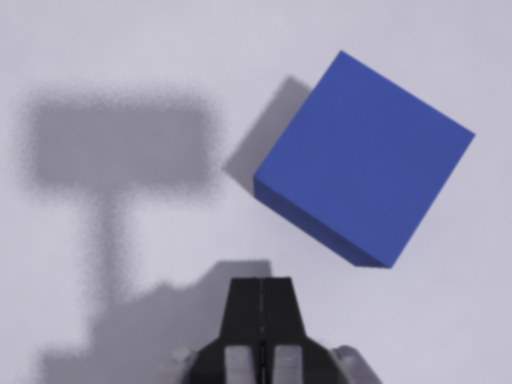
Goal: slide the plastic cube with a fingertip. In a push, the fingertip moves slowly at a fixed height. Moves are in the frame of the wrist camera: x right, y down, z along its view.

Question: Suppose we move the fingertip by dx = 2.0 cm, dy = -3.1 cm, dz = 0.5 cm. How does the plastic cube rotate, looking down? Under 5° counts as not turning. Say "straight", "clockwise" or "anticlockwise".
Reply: straight
